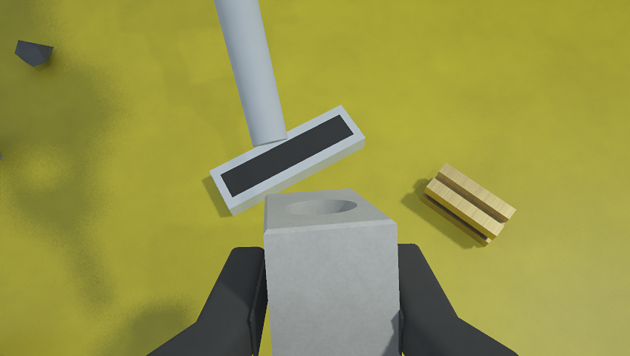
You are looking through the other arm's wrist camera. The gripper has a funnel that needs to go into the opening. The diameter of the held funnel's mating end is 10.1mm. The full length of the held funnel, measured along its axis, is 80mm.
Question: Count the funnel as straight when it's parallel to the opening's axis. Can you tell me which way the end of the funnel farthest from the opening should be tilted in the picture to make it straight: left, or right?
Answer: Right
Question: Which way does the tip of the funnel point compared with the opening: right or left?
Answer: Right
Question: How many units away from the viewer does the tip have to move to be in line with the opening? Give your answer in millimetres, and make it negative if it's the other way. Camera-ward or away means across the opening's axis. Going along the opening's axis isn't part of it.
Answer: 0
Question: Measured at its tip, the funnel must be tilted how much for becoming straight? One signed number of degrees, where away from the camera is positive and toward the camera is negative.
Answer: +5°
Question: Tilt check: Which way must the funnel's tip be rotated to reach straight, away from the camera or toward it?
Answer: The tip must be rotated 5° away from the camera.
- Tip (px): (270, 142)
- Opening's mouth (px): (319, 206)
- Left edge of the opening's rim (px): (281, 209)
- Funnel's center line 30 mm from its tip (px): (238, 11)
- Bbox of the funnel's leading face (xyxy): [253, 138, 287, 146]
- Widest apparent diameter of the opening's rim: 76 px
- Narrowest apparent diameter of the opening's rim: 15 px
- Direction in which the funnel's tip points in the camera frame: [0.23, 0.97, 0.05]
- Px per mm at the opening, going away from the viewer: 0.9
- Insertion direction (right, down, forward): [0.06, 0.99, 0.13]
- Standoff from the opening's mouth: 15 mm
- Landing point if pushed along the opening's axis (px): (275, 209)
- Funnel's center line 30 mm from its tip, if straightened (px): (260, 4)
